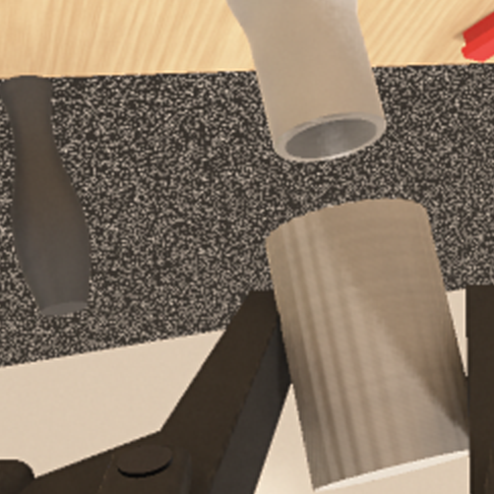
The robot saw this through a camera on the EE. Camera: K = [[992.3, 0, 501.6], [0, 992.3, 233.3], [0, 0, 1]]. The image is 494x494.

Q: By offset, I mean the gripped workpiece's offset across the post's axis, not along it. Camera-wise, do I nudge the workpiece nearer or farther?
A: farther
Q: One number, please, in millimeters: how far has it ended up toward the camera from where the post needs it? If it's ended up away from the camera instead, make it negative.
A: +12.7 mm
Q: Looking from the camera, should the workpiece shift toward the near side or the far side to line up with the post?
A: Far side
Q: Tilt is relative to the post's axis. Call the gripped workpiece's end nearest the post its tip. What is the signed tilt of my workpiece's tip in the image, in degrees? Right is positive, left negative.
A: 2°
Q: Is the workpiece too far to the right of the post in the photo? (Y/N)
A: N
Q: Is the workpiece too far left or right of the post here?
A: left
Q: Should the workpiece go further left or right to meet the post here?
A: right
